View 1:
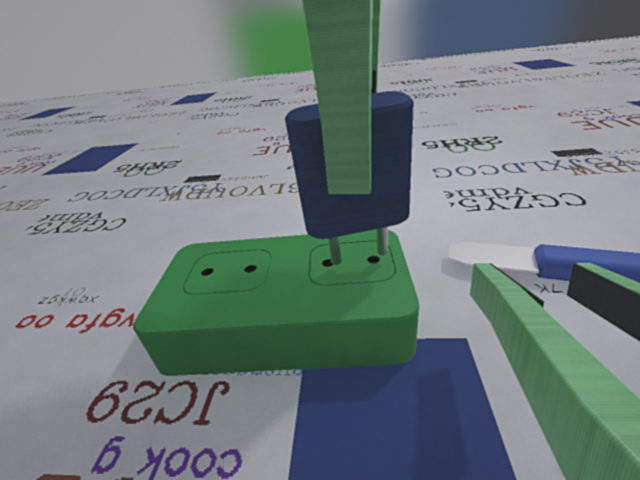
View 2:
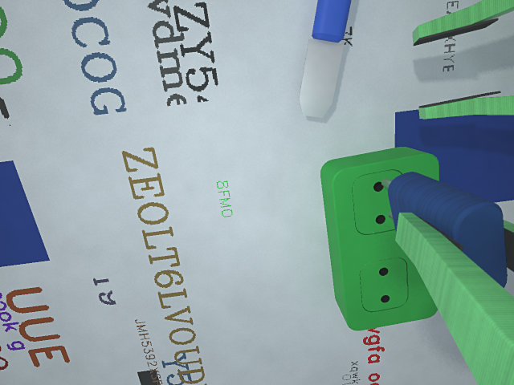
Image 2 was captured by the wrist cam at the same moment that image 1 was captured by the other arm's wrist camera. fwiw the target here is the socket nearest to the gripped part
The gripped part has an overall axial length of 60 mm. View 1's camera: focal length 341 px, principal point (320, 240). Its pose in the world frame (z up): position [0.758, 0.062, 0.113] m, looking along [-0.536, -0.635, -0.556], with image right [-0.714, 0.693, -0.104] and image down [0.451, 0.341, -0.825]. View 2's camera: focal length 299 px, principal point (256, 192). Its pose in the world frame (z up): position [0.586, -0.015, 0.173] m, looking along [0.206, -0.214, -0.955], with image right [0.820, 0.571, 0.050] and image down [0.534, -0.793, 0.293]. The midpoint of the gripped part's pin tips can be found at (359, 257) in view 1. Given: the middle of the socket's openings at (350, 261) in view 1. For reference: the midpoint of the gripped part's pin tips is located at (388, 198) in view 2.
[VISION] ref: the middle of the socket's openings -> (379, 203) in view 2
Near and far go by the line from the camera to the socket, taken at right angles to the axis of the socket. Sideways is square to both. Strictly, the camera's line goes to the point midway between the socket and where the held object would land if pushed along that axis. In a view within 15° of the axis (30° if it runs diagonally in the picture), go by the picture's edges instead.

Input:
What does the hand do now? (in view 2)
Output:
Tilt the gripped part's tail end 3° closer to the camera, pivoting on its tip. Roll it 9° clockwise, as seen from its tail end. Shift the gripped part 4.8 mm down in the image. Then guide it straight in.
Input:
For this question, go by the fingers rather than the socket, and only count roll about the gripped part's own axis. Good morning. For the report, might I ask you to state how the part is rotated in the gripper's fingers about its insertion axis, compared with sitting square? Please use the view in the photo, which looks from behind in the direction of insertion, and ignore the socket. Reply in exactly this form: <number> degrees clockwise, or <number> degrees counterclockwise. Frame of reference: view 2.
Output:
19 degrees counterclockwise
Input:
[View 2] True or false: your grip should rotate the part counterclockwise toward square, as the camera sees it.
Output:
False
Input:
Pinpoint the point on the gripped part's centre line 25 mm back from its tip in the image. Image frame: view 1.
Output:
(355, 204)
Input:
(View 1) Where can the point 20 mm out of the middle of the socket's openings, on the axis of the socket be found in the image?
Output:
(347, 220)
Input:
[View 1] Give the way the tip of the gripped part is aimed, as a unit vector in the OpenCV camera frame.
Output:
[0.13, 0.79, 0.60]
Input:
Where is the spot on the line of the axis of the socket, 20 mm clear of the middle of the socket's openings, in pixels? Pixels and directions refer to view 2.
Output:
(398, 217)
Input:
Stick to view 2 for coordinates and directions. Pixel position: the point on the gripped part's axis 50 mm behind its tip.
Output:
(461, 242)
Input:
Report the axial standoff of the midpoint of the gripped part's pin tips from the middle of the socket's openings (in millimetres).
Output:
4.0 mm
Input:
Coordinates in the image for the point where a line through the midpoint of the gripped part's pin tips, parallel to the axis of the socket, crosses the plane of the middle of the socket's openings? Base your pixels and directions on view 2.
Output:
(384, 196)
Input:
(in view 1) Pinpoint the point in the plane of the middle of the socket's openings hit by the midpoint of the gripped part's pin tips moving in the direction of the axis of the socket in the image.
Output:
(360, 265)
